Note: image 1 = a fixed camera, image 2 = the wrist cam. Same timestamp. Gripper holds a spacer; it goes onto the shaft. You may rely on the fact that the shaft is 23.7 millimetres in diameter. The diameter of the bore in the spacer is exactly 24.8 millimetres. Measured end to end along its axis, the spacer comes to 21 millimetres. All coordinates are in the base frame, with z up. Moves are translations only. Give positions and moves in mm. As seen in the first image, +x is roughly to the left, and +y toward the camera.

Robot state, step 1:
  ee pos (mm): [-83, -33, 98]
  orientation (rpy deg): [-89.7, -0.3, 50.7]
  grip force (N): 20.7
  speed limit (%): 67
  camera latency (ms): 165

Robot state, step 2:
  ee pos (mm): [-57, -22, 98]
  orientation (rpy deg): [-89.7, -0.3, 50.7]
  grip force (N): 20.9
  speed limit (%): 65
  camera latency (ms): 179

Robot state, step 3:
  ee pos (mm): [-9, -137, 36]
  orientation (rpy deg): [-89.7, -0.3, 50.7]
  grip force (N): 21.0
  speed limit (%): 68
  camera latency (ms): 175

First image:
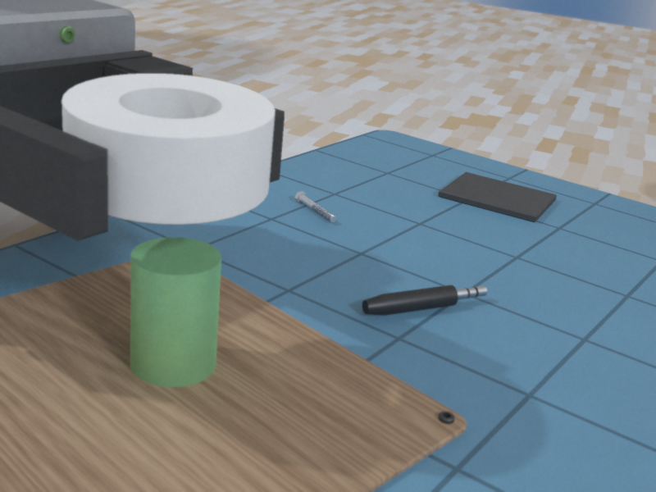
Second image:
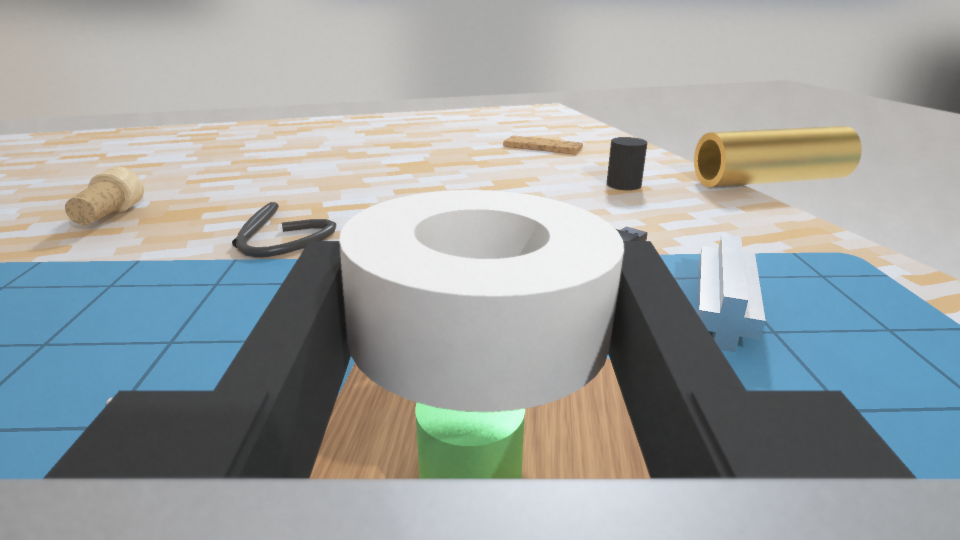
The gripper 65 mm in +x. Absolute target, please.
[56, -137, 36]
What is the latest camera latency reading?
175 ms
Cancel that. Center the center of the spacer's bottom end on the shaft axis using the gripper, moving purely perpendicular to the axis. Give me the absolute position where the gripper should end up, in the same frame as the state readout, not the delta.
[-11, -137, 36]
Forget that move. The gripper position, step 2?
[-57, -22, 98]
